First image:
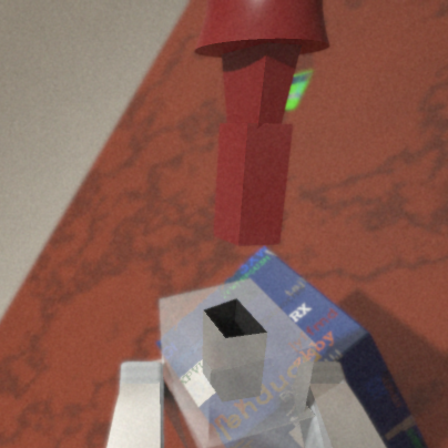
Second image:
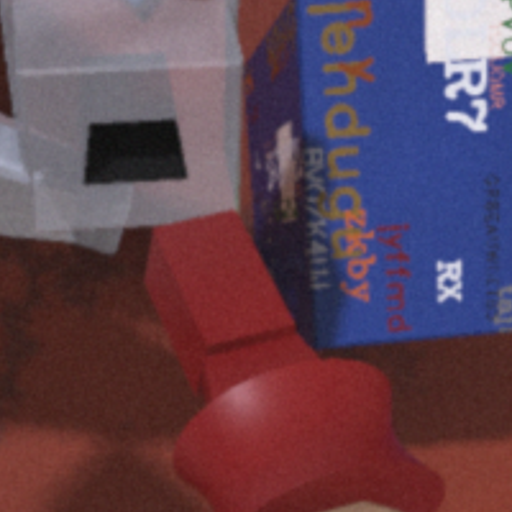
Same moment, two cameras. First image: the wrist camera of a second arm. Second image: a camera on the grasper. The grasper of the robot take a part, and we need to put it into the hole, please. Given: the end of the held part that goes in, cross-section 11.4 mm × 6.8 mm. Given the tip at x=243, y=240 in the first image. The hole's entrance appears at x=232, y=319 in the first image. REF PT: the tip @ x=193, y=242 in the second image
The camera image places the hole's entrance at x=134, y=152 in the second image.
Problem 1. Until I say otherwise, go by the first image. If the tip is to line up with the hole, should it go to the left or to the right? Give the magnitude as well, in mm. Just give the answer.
1.0 mm left

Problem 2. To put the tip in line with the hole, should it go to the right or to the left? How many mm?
1.0 mm left
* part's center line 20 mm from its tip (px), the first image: x=254, y=102

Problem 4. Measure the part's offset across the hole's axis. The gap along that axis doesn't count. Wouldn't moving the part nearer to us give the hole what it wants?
Yes

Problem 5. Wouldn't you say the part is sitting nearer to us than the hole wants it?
No
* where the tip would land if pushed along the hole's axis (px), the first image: x=239, y=299

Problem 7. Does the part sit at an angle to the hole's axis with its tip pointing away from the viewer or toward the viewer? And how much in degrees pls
15 degrees toward

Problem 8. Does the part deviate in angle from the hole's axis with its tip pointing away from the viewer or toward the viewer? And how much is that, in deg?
15 degrees toward

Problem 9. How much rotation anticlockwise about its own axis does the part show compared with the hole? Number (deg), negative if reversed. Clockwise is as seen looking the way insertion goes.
+1
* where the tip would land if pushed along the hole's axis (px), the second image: x=182, y=181
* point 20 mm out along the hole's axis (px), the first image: x=239, y=204
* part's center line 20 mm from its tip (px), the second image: x=259, y=380

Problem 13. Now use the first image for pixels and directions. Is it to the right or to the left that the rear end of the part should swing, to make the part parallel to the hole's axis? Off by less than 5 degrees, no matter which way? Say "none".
none
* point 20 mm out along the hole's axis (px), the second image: x=149, y=263

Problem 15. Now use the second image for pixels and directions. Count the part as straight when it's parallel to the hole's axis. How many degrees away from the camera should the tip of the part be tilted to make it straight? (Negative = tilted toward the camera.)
9°

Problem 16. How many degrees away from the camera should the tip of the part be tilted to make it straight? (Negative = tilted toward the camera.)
9°
